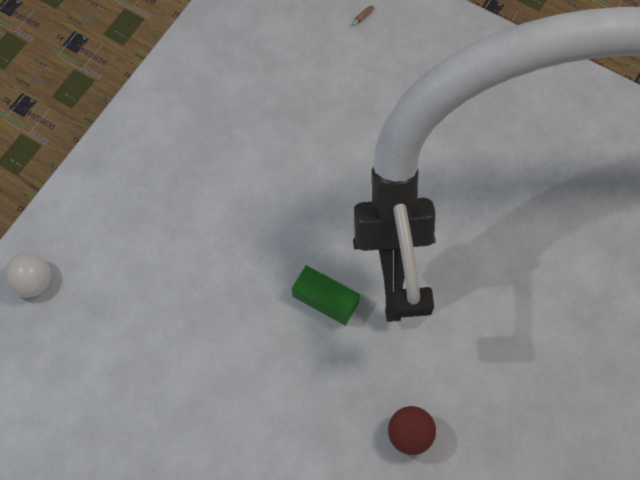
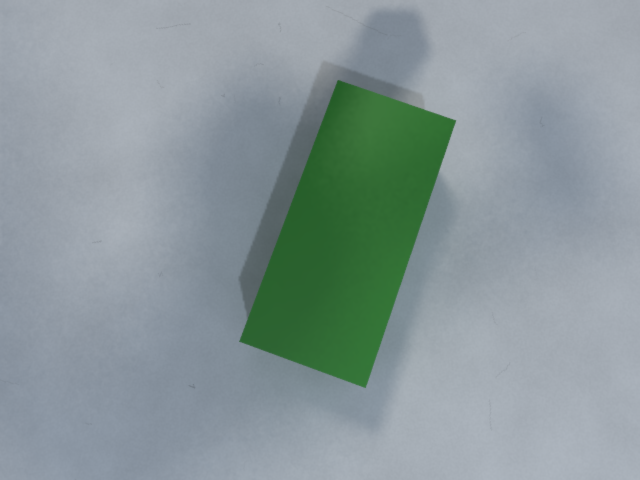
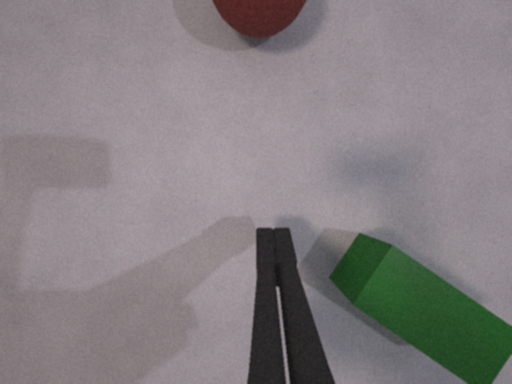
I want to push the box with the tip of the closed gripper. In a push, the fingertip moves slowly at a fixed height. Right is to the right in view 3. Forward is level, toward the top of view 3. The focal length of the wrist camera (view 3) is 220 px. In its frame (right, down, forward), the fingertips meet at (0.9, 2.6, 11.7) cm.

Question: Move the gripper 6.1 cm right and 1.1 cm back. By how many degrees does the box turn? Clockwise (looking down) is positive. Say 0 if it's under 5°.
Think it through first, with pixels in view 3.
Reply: The push goes from (272, 240) to (387, 260).
In view 3, it goes mostly right.
The center of mass is at (412, 302). Projected to the push's height, it's at (423, 309).
The push's line passes above the center of mass.
Pushing right, above the center of mass, turns it clockwise.
Answer: 9
